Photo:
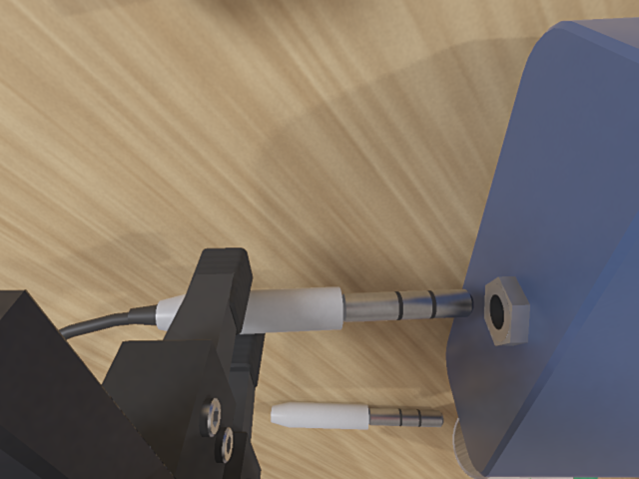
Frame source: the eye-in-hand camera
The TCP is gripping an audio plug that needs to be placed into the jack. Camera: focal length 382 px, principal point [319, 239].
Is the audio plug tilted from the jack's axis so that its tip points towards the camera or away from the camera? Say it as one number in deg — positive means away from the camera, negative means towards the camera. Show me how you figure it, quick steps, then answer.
If it were straight, the audio plug would be seen about 72° from end-on
It's seen about 63° from end-on
Its tail end leans 72 - 63 = 9° towards the camera, so its tip points away from the camera
Answer: 9

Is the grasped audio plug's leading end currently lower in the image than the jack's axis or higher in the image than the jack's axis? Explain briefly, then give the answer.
Tip at [469, 302], jack at [496, 311]
Gap along the axis ≈ 2.0 mm
Pushed straight in, it lands at [478, 302]
Its miss has a component of 9.5 px up in the image
Scale that way ≈ 4.72 px/mm
Offset = 9.5 / 4.72 = 2.0 mm
Answer: Higher

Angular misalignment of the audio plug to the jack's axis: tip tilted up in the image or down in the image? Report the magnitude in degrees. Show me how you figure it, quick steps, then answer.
Tip at [469, 302]
50 mm back along its center line: [248, 311]
If it were straight, that would be at [253, 306]
The difference has a component of 5.0 px down in the image
At about 4.5 px/mm, that's 5.0 / 4.5 = 1.1 mm
Its tail end leans asin(1.1 / 50) = 1° that way, so its tip points up in the image
Answer: Up, 1°

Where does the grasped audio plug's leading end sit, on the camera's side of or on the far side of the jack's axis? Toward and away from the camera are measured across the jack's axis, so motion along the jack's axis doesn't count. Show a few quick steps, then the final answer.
Tip at [469, 302], jack at [496, 311]
Gap along the axis ≈ 2.0 mm
Pushed straight in, it lands at [478, 302]
Its miss has a component of 17.9 px away from the camera
Scale that way ≈ 1.77 px/mm
Offset = 17.9 / 1.77 = 10.1 mm
Answer: Far side
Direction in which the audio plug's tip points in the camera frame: [0.99, -0.02, 0.10]
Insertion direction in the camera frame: [1.00, -0.03, -0.04]
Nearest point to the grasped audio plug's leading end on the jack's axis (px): [486, 312]
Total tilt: 8°
